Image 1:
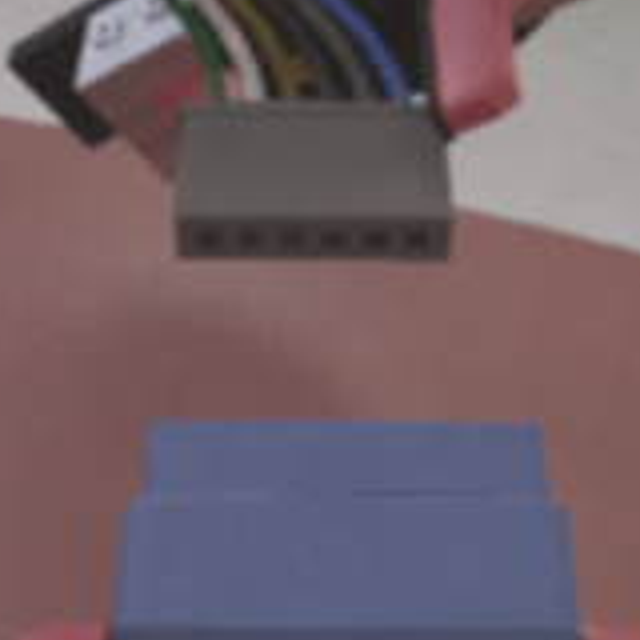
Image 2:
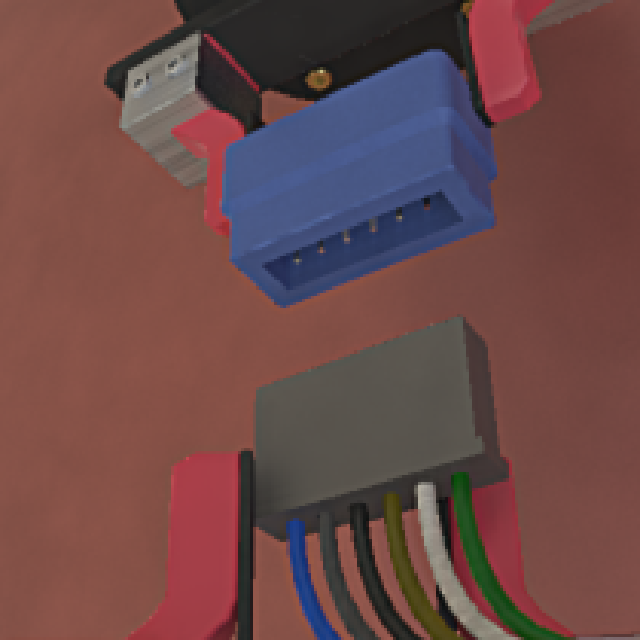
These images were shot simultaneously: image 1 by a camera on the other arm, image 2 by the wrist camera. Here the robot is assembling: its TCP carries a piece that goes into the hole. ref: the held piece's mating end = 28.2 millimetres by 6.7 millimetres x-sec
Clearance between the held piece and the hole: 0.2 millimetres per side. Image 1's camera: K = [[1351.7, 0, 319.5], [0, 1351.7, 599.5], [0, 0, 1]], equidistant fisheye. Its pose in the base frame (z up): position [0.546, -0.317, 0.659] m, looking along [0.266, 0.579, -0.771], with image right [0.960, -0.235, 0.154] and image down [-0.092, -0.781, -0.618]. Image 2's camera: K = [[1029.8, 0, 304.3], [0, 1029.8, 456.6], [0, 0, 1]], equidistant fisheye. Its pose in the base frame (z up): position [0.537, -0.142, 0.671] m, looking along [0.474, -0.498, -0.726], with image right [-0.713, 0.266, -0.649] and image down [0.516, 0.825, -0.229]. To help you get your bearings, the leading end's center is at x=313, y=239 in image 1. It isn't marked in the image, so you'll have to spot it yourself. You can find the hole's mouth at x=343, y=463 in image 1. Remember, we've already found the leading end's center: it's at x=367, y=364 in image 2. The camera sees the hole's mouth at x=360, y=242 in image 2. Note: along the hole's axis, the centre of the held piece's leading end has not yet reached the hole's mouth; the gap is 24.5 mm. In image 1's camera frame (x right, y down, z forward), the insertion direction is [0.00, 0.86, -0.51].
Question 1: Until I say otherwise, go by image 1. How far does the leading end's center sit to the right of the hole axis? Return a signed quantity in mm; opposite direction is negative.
-2.8
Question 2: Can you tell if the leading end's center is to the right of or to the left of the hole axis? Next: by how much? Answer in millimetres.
Left, 2.8 mm
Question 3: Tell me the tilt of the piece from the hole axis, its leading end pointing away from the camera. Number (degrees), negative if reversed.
-0.2
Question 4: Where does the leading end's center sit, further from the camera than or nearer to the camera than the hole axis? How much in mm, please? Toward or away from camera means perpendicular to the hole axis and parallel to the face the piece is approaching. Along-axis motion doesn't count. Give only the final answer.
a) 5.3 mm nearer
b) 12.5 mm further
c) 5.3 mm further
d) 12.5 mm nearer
a
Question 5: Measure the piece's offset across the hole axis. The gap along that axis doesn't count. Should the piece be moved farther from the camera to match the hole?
Yes
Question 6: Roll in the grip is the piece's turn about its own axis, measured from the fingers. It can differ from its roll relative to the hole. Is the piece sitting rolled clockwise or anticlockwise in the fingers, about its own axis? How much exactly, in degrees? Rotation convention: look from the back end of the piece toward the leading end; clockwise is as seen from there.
Anticlockwise, 31.6°
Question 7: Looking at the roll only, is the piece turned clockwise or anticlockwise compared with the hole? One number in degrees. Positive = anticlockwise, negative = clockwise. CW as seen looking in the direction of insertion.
0.0
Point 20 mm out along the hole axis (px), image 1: x=341, y=306
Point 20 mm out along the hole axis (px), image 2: x=367, y=361
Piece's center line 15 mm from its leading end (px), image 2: x=373, y=475
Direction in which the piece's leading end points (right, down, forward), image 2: [-0.01, -0.88, 0.48]
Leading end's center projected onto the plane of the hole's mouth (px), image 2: x=359, y=213
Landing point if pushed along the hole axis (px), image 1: x=312, y=429
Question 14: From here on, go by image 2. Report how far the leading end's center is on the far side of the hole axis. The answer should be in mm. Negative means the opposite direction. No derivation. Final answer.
-6.1
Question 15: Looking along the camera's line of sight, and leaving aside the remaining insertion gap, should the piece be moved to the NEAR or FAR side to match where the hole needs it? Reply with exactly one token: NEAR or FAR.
FAR
